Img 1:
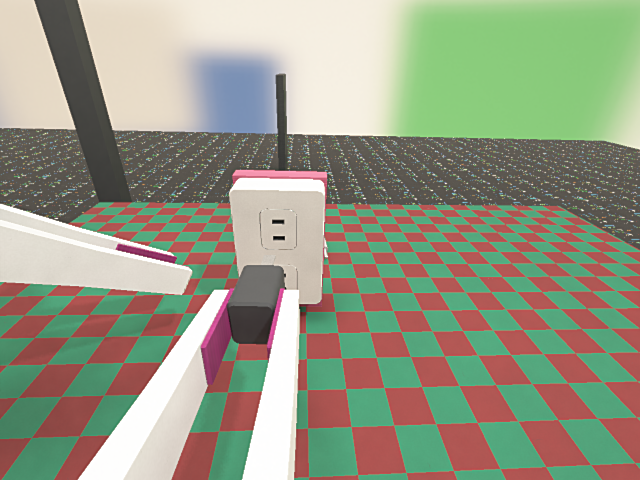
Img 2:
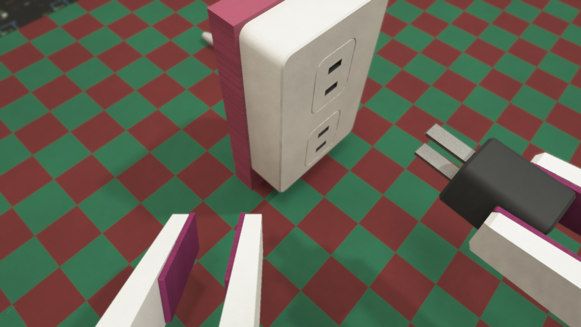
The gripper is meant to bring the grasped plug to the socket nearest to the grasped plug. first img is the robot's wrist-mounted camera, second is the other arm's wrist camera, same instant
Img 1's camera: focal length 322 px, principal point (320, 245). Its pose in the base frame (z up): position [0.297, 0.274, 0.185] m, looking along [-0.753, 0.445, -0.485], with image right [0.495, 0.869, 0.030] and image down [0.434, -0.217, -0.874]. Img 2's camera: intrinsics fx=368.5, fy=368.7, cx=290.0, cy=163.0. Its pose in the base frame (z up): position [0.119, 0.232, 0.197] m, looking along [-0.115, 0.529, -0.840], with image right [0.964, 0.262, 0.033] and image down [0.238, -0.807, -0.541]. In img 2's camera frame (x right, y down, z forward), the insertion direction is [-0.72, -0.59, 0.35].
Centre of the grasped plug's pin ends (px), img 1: (270, 265)
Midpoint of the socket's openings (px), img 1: (278, 230)
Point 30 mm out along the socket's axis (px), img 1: (273, 251)
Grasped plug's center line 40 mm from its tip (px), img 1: (256, 312)
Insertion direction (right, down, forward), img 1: [-0.02, -0.49, 0.87]
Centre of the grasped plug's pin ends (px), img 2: (423, 138)
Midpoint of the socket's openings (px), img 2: (333, 77)
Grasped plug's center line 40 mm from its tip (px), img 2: (519, 209)
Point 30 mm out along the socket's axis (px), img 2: (390, 116)
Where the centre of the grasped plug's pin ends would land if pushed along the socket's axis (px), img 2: (333, 77)
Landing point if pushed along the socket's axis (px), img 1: (278, 229)

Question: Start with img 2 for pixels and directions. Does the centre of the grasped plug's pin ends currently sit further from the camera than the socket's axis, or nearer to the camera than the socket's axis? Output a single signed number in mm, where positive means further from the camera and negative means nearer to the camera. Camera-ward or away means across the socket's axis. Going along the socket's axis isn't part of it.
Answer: 0

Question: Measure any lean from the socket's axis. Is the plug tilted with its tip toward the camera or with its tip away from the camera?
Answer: It's tilted 2° with its tip away from the camera.

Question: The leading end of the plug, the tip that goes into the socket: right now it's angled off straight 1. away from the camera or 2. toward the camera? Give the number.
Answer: 1

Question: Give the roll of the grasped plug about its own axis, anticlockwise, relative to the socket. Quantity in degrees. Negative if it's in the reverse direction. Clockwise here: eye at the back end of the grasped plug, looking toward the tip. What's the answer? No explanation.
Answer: 2
